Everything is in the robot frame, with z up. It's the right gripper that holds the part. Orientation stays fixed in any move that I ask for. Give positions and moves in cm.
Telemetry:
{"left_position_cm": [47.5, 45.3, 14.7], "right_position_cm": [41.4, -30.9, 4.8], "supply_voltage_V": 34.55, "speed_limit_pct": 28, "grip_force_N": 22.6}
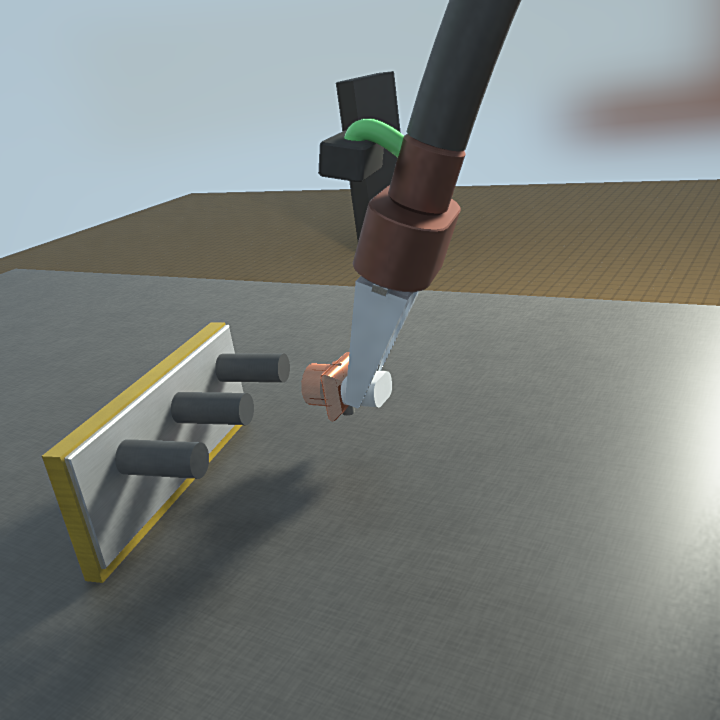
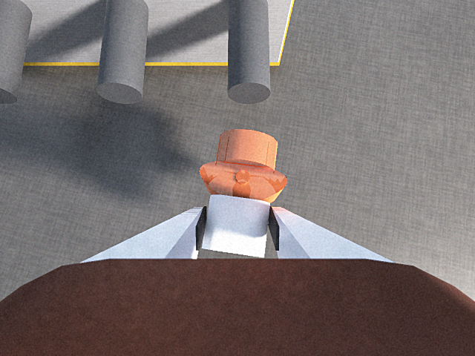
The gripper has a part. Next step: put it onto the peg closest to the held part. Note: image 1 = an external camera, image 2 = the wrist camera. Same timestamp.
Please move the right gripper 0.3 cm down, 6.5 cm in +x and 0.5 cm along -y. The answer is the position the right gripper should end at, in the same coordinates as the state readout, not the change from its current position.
[47.9, -31.4, 4.5]
